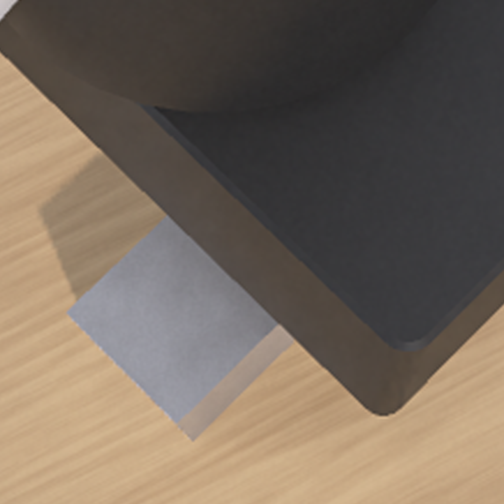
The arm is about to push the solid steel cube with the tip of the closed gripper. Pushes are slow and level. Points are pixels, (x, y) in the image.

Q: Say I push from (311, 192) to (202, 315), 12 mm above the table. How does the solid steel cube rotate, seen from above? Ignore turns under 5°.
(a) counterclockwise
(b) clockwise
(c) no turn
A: c
